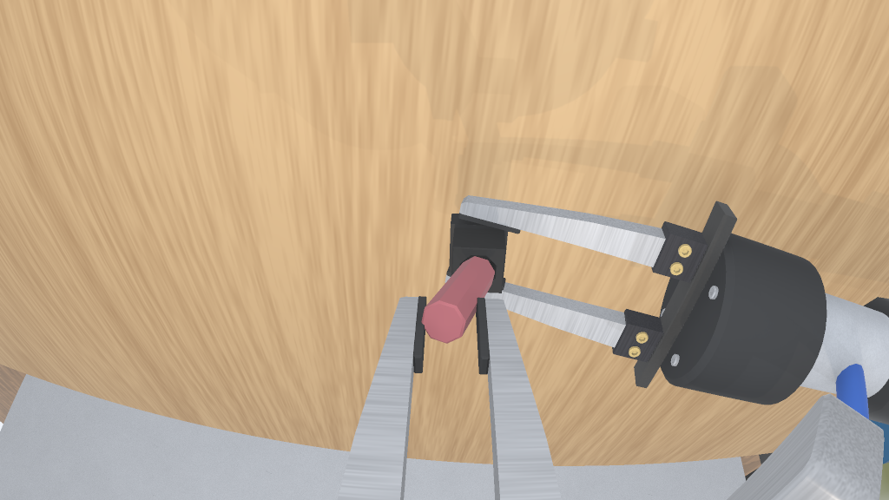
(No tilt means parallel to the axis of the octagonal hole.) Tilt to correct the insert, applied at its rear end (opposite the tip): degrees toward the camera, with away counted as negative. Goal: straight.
-14.6°

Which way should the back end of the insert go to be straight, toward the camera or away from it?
Away from the camera, by 14.6°.

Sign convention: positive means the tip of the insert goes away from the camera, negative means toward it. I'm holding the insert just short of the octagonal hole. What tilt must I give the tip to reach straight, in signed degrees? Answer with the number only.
-14.6

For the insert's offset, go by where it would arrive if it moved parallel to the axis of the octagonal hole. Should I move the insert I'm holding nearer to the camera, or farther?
I should move it farther.

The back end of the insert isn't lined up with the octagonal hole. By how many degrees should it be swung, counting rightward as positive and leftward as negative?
+12.0°

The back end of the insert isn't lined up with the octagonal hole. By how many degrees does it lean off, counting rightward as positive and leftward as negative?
-12.0°
